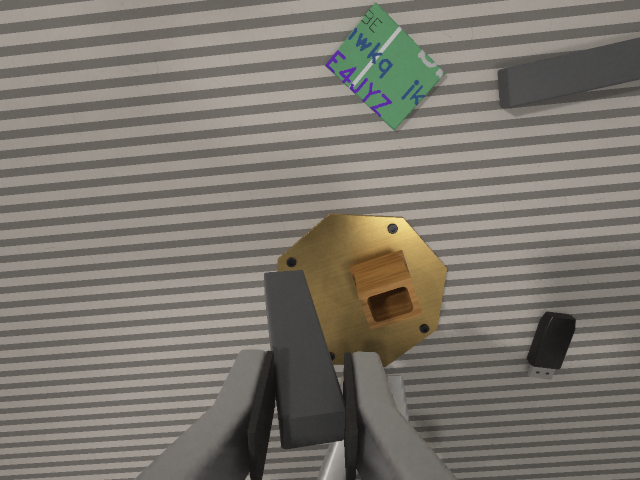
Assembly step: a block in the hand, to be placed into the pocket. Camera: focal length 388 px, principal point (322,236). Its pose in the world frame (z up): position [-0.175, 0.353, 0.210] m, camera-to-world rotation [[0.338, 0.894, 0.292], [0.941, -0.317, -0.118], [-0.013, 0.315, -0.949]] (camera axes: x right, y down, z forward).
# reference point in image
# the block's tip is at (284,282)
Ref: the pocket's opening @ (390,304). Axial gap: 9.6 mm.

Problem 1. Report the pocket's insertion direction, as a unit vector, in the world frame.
[0.00, 0.00, -1.00]

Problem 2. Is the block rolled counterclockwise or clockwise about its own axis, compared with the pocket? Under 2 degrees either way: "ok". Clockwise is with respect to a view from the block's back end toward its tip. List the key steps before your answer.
Across its tip, its midline runs from (265,283) to (302,281)
Matched to the pocket, that would run from (266,289) to (300,275)
So it's rolled about 21° clockwise
=> Clockwise

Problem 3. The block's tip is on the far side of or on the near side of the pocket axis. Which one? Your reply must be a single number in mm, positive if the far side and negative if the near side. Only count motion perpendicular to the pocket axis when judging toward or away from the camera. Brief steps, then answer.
Tip at (284,282), pocket at (390,304)
Gap along the axis ≈ 9.6 mm
Pushed straight in, it lands at (286,274)
Its miss has a component of 36.1 px to the near side
Scale that way ≈ 1.82 px/mm
Offset = 36.1 / 1.82 = 19.8 mm
=> -19.8

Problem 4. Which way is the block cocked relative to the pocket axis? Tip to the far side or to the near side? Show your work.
Tip at (284,282)
50 mm back along its center line: (298,352)
If it were straight, that would be at (268,344)
The difference has a component of 11.3 px to the far side
At about 2.47 px/mm, that's 11.3 / 2.47 = 4.6 mm
Its back end leans asin(4.6 / 50) = 5° that way, so its tip points to the near side
=> Near side

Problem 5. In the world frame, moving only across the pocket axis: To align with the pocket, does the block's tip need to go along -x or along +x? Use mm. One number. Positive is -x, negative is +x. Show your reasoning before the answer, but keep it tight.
Move right ≈ 50.8 mm, along [0.27, 0.96, 0.00]
Move to the far side ≈ 19.8 mm, along [0.96, -0.27, 0.00]
x: 50.8 × 0.27 + 19.8 × 0.96 = 32.7 mm
=> -32.7

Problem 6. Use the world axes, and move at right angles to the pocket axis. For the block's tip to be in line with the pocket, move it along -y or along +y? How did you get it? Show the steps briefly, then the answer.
Move right ≈ 50.8 mm, along [0.27, 0.96, 0.00]
Move to the far side ≈ 19.8 mm, along [0.96, -0.27, 0.00]
y: 50.8 × 0.96 + 19.8 × -0.27 = 43.4 mm
=> +y

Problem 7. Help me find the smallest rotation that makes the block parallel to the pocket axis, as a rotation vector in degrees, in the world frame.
[10, -8, 0]

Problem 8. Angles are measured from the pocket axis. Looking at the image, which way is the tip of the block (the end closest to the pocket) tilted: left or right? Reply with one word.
left

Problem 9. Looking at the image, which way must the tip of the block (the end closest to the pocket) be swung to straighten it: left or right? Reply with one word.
right

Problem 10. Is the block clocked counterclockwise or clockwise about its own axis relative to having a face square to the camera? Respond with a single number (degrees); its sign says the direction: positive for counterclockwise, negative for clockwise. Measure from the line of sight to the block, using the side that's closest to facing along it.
-9

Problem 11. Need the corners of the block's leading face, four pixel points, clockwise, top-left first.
(265,273), (302,270), (302,291), (265,294)

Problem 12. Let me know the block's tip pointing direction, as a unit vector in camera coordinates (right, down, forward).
[-0.19, -0.38, 0.90]

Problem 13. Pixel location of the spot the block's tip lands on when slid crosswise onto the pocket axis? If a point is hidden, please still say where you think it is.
(393,314)

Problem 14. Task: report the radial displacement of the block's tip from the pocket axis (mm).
54.5
